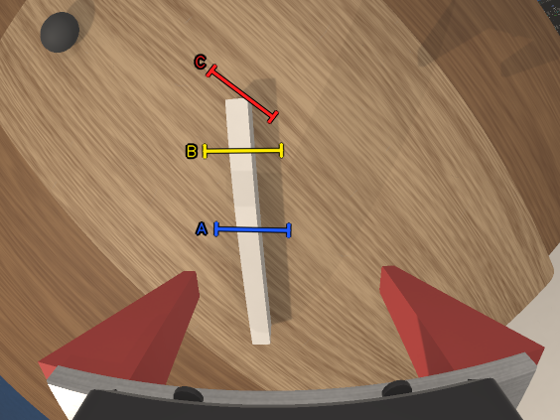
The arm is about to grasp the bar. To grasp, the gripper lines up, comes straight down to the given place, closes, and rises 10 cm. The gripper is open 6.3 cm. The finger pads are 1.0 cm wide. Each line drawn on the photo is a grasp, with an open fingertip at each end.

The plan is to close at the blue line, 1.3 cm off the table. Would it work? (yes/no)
yes
